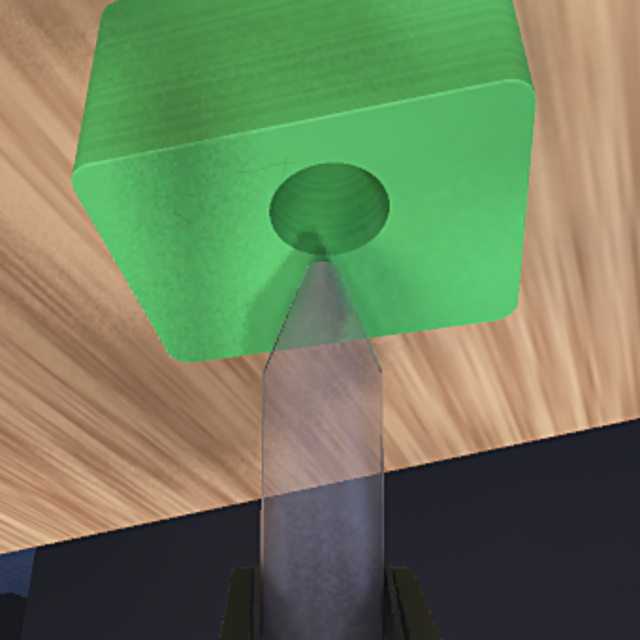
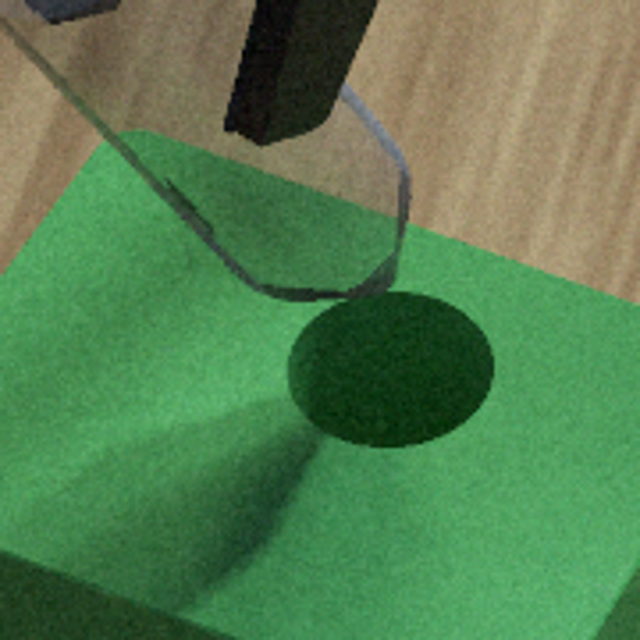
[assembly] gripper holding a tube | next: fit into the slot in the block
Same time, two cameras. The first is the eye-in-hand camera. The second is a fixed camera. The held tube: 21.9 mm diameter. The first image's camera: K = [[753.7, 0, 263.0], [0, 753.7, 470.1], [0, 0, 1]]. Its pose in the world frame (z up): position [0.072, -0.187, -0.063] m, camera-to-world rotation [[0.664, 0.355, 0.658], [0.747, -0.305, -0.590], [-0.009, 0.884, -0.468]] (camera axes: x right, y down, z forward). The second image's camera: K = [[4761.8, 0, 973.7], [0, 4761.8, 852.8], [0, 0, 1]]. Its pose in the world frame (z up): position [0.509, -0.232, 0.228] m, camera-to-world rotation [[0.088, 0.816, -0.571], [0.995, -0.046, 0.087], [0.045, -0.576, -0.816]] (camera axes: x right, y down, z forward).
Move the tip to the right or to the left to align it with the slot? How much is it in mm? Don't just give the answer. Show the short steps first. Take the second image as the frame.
Tip at (373, 273), slot at (390, 368)
Gap along the axis ≈ 14.1 mm
Pushed straight in, it lands at (380, 359)
Its miss has a component of 9.0 px to the left
Scale that way ≈ 9.08 px/mm
Offset = 9.0 / 9.08 = 1.0 mm
Answer: Right, 1.0 mm
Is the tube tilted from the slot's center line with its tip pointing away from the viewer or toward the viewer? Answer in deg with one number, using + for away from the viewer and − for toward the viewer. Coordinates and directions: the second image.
18
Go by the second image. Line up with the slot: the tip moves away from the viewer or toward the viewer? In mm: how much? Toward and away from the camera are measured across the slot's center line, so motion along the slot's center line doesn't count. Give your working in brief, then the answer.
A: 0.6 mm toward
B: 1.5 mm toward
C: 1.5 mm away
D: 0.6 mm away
The second image: tip at (373, 273), slot at (390, 368)
The first image: tip at (322, 266), slot at (329, 212)
Let g be the gap along the axis, d the offset away from the second image's camera, and s the offset to the right in the second image
s ≈ -1.0 mm
In the second image it looks 10.4 mm out along the axis: 0.66 g + 0.75 d = 10.4
In the first image it looks 9.3 mm out along the axis: 0.69 g - 0.57 d - 0.45 s = 9.3
Solving: g = 14.1 mm, d = 1.5 mm
Answer: B
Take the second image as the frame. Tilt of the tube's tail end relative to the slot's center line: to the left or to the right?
Left
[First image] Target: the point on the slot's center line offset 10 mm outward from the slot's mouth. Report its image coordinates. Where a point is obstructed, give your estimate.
(331, 251)
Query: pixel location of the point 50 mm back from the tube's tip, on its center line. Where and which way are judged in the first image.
(322, 541)
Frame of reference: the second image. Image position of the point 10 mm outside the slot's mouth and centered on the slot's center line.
(385, 308)
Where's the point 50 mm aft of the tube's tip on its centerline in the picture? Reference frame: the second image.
(207, 86)
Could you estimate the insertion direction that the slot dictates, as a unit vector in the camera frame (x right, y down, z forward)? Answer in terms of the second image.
[-0.04, 0.58, 0.82]
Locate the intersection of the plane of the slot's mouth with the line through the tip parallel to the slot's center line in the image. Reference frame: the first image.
(320, 210)
